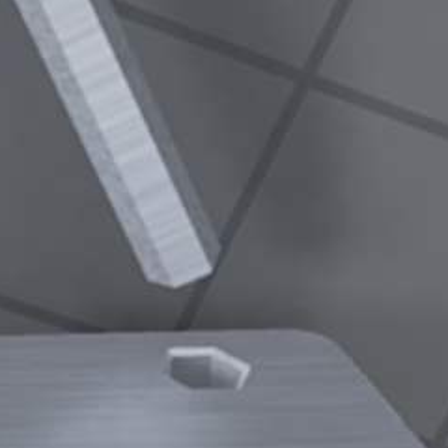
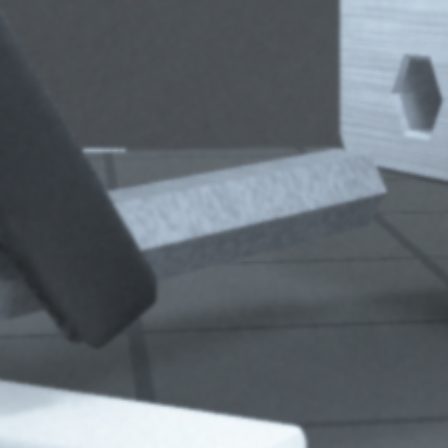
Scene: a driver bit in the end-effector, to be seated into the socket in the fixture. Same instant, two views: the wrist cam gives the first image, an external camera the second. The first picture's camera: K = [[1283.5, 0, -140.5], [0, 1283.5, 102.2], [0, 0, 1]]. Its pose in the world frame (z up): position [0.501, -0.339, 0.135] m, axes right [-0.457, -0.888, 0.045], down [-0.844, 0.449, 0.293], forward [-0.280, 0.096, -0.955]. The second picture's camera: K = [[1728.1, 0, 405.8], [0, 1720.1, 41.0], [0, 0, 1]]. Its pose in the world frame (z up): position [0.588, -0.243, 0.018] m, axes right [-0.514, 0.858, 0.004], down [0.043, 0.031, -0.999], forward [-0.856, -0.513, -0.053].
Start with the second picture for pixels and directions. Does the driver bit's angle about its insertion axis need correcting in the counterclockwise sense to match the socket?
Yes.
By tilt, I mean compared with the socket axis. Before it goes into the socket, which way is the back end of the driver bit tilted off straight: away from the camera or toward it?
The back end is tilted 26° toward the camera.
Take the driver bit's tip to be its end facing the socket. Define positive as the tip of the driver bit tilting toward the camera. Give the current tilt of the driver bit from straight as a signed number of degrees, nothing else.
-26
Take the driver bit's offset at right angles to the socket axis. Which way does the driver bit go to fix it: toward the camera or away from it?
Toward the camera, 2 mm.
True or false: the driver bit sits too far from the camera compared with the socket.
True
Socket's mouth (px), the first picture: (202, 368)
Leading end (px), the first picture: (186, 268)
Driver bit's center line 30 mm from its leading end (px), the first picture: (89, 59)
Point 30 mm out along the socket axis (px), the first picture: (223, 126)
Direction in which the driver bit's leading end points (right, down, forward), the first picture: [0.45, 0.85, 0.27]
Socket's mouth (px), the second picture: (416, 96)
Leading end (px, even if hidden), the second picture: (354, 186)
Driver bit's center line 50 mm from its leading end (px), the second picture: (52, 253)
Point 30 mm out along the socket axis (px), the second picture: (183, 107)
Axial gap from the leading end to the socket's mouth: 8 mm
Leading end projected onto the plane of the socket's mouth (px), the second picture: (414, 181)
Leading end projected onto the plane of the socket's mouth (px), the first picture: (181, 328)
